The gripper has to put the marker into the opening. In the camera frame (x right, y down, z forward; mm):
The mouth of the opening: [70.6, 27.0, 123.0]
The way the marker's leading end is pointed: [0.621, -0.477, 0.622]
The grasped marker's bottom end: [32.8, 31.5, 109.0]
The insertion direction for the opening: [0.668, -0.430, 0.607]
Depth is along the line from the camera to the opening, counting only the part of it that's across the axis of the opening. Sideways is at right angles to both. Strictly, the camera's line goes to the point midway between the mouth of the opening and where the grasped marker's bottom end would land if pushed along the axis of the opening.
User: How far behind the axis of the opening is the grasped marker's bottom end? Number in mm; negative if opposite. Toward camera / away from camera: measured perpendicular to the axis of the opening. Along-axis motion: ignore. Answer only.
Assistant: -2
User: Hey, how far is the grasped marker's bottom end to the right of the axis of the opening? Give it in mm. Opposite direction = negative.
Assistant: -19
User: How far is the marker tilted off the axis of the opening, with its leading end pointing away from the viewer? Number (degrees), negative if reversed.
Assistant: -1
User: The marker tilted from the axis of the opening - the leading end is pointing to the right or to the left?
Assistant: Left
